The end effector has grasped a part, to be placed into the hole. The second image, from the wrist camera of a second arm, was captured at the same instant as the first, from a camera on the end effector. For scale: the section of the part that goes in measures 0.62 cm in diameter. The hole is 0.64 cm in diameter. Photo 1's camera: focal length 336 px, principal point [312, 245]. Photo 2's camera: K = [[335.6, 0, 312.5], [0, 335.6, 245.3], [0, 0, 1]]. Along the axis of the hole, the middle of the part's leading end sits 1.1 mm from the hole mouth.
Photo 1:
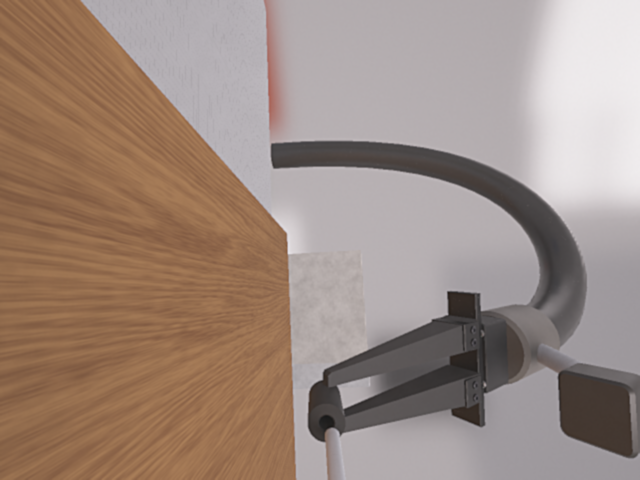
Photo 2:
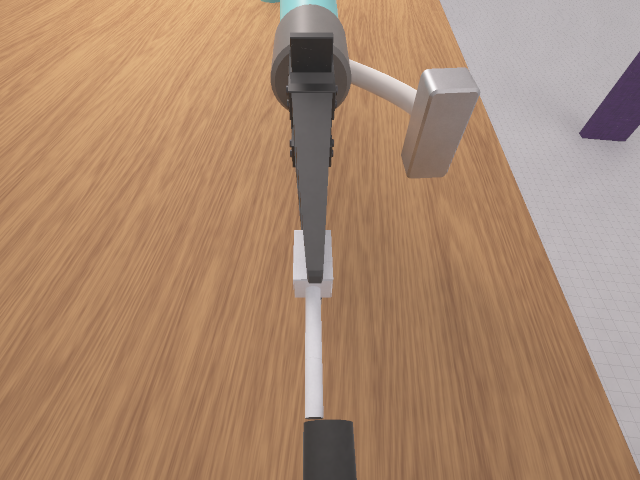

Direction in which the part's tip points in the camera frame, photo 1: [0.00, 0.03, 1.00]
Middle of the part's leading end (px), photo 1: [332, 435]
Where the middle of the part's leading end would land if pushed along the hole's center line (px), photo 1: [332, 434]
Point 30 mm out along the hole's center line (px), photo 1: [329, 467]
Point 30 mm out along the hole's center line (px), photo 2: [325, 335]
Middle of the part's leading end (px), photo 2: [314, 418]
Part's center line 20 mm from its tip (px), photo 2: [313, 356]
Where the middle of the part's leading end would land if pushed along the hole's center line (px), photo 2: [314, 422]

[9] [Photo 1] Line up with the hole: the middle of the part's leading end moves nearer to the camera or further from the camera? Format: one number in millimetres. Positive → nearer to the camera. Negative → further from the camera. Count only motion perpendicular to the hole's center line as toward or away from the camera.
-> 4.8

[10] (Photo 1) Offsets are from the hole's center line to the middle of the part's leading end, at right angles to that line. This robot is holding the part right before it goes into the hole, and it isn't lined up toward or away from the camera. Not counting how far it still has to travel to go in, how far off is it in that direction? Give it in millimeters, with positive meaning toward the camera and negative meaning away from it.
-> -4.8 mm
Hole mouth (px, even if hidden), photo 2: [328, 422]
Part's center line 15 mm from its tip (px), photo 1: [334, 456]
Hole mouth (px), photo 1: [326, 423]
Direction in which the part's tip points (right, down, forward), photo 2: [0.01, 0.82, -0.57]
